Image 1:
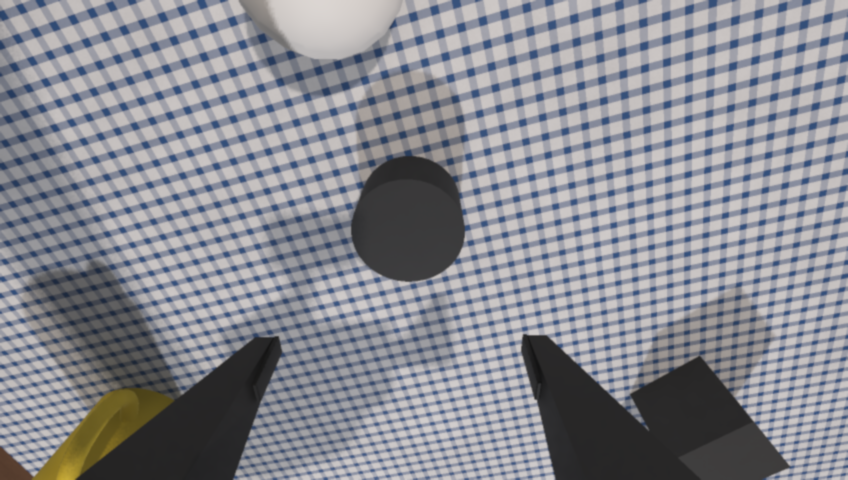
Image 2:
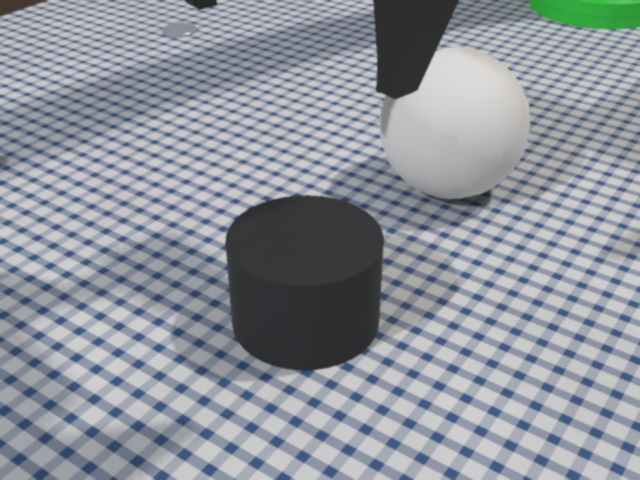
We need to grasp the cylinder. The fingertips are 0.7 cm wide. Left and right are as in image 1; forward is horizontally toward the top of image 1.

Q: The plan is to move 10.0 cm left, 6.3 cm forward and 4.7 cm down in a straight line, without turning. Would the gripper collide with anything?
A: No
